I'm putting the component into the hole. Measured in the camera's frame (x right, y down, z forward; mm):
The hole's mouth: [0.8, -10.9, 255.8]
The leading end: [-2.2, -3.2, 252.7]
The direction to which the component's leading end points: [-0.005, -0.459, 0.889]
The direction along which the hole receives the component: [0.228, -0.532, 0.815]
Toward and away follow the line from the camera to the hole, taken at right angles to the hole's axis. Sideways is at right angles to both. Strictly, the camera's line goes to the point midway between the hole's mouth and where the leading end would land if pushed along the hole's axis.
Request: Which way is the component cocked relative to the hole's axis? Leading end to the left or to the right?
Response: left

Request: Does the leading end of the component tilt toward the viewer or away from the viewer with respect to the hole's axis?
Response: away

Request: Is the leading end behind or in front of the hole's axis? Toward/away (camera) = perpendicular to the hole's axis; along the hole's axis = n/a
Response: behind
